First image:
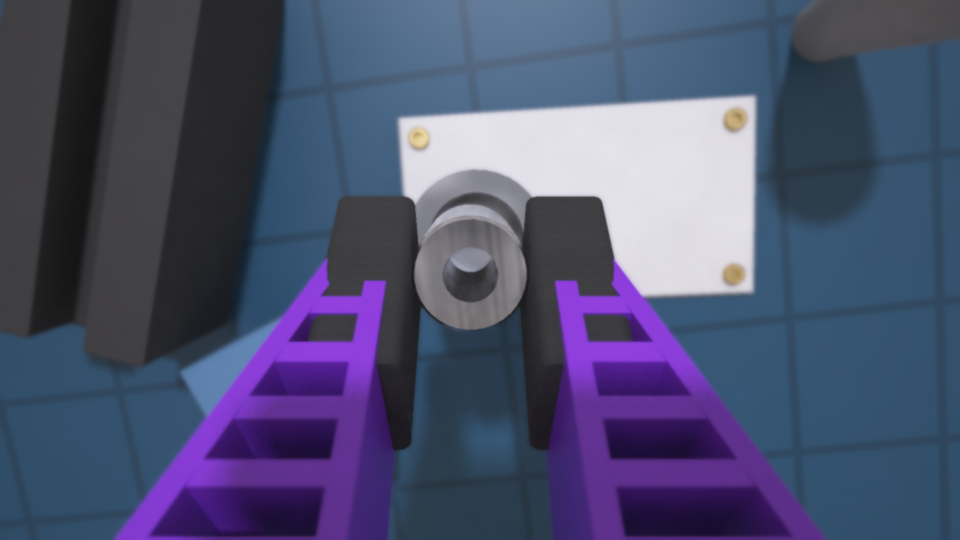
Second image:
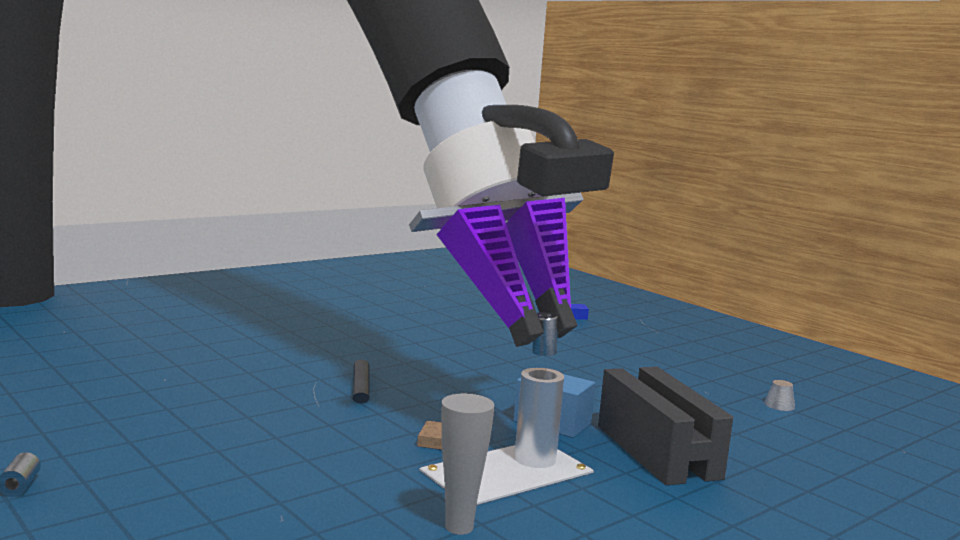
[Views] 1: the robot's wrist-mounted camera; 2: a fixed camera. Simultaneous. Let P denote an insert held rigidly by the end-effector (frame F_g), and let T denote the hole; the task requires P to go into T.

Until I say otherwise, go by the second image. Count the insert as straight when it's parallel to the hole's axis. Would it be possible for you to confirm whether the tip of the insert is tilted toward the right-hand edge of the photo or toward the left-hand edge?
It is tilted toward the right-hand edge.
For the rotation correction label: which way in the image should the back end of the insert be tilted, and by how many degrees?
Right, 4°
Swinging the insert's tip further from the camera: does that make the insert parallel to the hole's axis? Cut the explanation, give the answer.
no
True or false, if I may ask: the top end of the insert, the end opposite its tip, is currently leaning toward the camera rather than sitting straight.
True
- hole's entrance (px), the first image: [476, 240]
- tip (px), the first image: [470, 250]
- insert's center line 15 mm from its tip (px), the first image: [470, 265]
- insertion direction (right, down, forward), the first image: [0.07, -0.15, 0.99]
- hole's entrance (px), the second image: [542, 374]
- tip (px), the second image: [544, 352]
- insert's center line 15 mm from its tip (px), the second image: [545, 328]
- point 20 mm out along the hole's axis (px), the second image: [545, 343]
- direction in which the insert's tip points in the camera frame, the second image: [0.00, 0.97, 0.24]
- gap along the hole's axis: 14.4 mm
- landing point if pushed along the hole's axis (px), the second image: [542, 374]
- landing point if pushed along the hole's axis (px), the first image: [475, 241]
